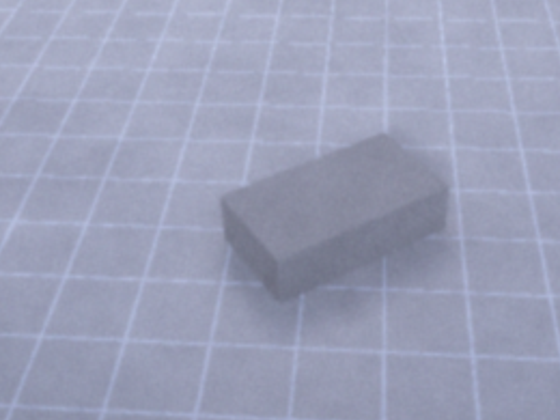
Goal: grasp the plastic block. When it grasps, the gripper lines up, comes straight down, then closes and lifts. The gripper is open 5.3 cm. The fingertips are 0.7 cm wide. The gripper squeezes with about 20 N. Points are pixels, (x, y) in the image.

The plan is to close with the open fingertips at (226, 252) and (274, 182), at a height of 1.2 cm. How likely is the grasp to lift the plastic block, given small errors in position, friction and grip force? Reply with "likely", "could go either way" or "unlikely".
unlikely
